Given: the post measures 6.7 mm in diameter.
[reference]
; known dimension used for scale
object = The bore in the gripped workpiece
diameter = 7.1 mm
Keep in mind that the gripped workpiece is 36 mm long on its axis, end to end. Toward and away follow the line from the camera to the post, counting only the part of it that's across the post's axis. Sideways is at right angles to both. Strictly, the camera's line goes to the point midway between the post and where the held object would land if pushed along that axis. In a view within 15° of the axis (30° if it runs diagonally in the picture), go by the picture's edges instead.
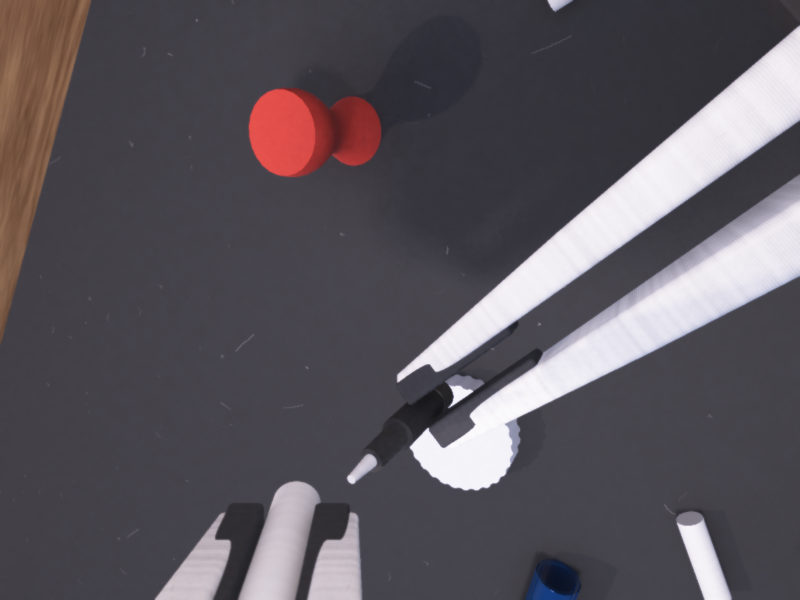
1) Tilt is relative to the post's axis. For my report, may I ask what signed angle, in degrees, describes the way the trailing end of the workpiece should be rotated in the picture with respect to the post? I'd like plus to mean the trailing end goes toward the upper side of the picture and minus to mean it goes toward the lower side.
+18°

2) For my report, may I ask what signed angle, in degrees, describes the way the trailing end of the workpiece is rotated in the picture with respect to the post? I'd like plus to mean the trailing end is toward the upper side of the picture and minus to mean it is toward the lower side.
-18°

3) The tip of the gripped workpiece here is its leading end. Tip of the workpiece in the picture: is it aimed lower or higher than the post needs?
higher

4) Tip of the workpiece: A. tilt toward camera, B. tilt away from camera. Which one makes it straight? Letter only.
A

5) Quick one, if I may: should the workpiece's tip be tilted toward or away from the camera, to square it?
Toward

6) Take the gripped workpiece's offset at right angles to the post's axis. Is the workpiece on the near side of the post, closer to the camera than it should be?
No

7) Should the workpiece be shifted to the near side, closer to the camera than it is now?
Yes

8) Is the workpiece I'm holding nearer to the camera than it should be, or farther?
It's farther than it should be.

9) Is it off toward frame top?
Yes

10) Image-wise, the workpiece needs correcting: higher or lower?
Lower
